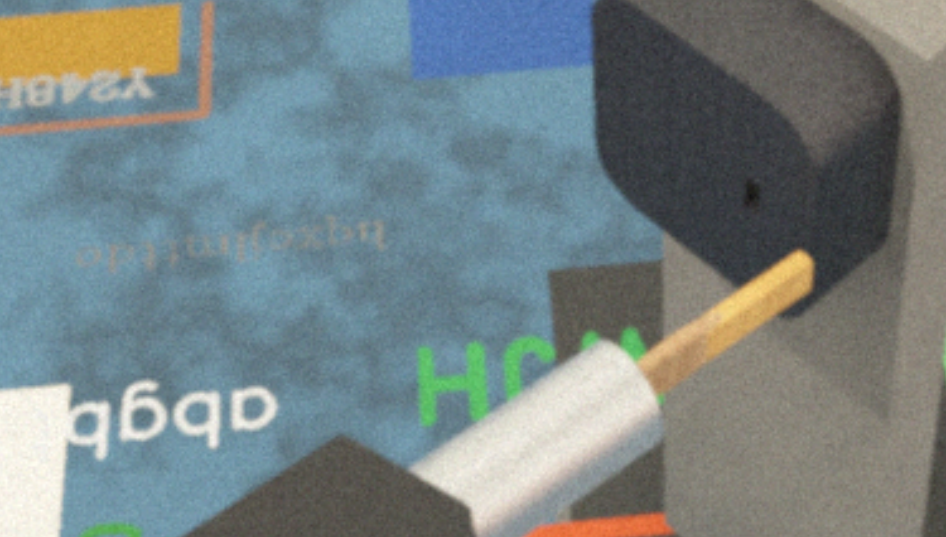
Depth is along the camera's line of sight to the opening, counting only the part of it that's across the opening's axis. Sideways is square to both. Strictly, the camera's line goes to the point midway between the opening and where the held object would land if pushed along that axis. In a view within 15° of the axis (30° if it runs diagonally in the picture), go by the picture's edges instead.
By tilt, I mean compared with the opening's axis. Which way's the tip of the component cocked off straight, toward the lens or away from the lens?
Toward

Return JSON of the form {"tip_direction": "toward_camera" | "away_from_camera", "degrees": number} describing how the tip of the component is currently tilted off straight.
{"tip_direction": "toward_camera", "degrees": 3}

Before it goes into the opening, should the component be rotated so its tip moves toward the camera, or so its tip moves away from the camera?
It should be rotated so its tip moves away from the camera.

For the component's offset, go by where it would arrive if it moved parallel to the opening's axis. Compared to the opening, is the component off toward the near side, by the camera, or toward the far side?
Toward the near side, 2.6 mm.

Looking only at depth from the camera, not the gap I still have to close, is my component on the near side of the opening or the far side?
It's on the near side.

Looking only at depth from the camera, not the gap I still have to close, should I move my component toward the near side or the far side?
Toward the far side.

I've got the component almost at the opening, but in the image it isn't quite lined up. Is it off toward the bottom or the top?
bottom

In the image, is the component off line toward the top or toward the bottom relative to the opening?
Toward the bottom

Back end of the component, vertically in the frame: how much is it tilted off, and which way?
5°, up
